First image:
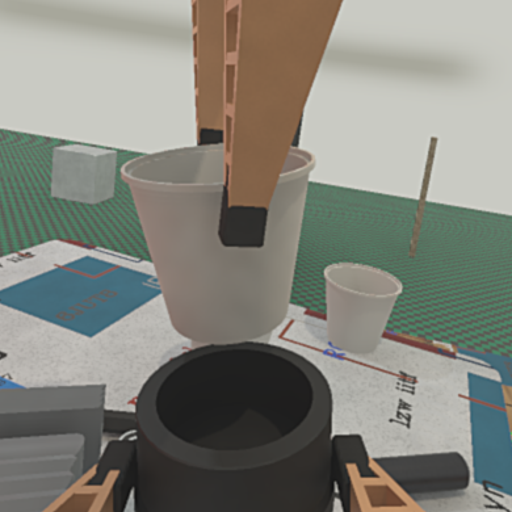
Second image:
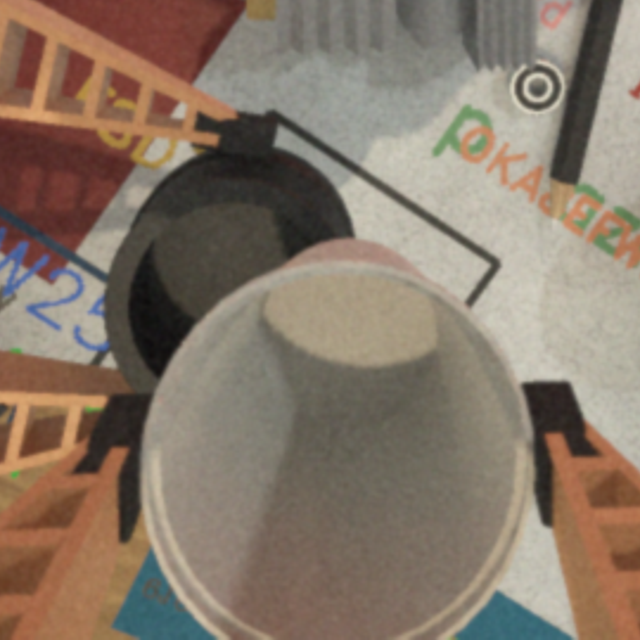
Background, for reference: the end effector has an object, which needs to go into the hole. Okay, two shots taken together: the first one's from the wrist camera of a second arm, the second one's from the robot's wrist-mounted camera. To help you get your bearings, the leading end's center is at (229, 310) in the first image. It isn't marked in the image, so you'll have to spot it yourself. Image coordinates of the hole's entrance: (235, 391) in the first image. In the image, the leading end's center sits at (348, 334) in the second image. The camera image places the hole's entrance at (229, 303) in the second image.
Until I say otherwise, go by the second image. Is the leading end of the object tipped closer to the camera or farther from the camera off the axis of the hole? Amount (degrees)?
3° farther
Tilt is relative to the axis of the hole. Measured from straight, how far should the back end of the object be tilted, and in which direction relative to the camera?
3°, away from the camera
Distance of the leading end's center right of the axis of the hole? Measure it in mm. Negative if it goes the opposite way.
26
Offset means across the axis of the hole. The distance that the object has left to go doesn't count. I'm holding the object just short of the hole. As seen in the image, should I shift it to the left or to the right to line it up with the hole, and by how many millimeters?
To the left, 26 mm
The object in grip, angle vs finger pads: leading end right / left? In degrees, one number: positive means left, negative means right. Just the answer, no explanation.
0
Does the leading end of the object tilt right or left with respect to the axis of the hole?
right
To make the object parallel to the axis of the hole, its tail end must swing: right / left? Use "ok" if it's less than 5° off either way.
ok
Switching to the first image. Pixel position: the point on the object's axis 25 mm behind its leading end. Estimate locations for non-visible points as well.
(225, 240)
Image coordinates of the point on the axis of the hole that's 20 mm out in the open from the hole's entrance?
(234, 327)
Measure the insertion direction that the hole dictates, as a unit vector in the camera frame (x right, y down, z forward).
[-0.01, 0.99, 0.17]
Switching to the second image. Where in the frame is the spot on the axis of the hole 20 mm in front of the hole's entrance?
(217, 343)
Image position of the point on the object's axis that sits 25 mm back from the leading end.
(344, 385)
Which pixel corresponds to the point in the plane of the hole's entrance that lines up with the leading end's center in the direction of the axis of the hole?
(347, 310)
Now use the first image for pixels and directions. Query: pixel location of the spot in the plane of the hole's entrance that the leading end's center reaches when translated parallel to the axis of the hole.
(230, 343)
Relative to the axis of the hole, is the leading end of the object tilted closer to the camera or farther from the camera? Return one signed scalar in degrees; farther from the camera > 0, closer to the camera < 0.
3
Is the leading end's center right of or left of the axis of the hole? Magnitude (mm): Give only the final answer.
1 mm left
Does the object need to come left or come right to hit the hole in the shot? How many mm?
Right, 1 mm
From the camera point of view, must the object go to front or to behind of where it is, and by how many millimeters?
To front, 26 mm
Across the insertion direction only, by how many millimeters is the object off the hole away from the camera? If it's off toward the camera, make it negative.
+26 mm
